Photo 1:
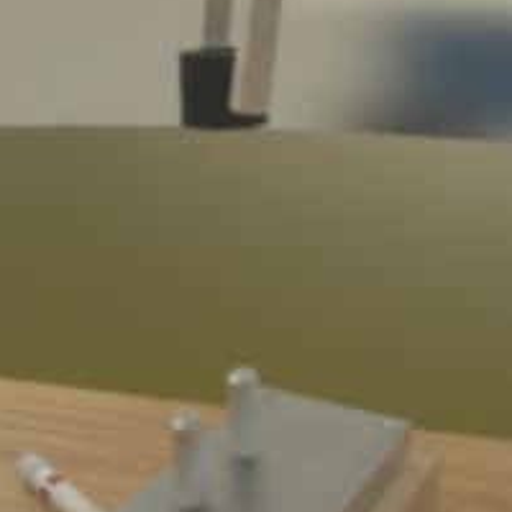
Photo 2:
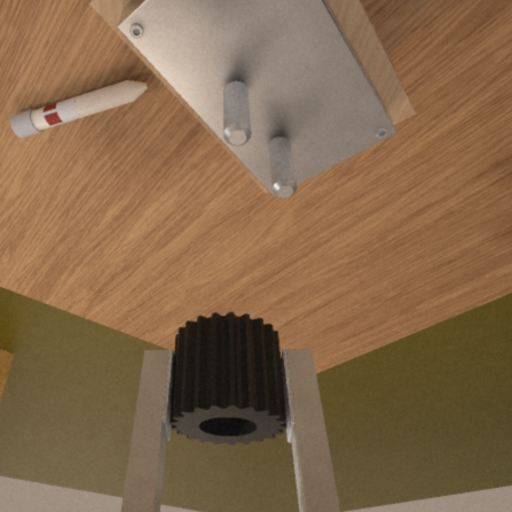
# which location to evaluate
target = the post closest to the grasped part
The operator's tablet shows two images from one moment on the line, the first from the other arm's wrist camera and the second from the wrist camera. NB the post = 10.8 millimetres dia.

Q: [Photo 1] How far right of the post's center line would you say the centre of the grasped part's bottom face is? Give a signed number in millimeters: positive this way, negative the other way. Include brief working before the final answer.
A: Leading end at (225, 123), post at (242, 371)
Gap along the axis ≈ 86.0 mm
Pushed straight on, it lands at (232, 367)
Its miss has a component of 10.3 px left
Scale that way ≈ 2.87 px/mm
Offset = 10.3 / 2.87 = 3.6 mm
So: -3.6

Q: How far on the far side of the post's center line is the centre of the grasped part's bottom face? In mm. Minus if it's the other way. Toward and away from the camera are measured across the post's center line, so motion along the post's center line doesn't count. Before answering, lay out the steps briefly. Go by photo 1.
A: Photo 1: leading end at (225, 123), post at (242, 371)
Photo 2: leading end at (227, 339), post at (237, 137)
Let g be the gap along the axis, d the offset away from photo 1's camera, and s the offset to the right in photo 1
s ≈ -3.6 mm
In photo 1 it looks 78.8 mm out along the axis: 0.9 g + 0.44 d = 78.8
In photo 2 it looks -4.9 mm across the axis (right is positive): -0.9 d + 0.43 s = -4.9
Solving: g = 85.7 mm, d = 3.7 mm
So: 3.7
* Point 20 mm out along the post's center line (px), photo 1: (241, 318)
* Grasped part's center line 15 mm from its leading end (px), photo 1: (223, 76)
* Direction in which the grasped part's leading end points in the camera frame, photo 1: [0.01, 0.90, 0.44]
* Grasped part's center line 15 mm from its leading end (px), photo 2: (227, 392)
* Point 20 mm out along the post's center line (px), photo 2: (238, 172)
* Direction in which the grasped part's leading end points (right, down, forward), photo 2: [0.03, -0.78, 0.62]
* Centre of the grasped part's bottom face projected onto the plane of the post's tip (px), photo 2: (224, 142)
